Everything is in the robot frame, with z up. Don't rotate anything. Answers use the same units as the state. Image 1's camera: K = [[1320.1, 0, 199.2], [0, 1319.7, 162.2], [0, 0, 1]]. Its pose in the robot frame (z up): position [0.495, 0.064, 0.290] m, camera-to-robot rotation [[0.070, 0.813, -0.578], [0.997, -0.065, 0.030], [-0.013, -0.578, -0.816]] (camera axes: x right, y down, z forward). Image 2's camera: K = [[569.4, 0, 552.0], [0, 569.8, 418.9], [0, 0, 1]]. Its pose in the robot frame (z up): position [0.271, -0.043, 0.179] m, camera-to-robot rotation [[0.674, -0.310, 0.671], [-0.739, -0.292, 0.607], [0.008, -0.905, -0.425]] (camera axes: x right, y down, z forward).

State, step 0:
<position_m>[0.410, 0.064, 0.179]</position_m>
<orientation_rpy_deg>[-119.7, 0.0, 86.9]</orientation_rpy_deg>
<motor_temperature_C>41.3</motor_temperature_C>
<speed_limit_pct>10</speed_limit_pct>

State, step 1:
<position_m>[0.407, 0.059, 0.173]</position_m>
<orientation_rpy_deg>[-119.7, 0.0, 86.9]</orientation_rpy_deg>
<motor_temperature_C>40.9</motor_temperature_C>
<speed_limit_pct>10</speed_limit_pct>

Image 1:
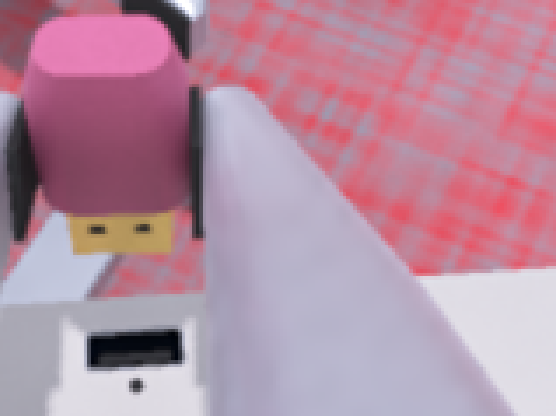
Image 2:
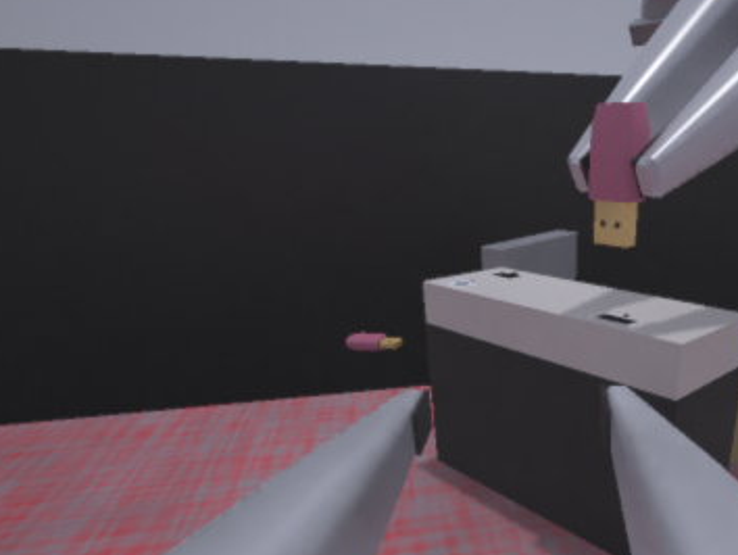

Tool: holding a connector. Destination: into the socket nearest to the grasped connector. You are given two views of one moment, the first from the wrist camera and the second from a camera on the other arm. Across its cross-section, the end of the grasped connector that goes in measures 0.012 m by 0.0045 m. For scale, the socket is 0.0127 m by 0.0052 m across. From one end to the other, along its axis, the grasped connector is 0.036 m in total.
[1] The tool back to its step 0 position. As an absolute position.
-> [0.410, 0.064, 0.179]

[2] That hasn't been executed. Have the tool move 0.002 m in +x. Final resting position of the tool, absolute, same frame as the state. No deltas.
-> [0.409, 0.059, 0.173]
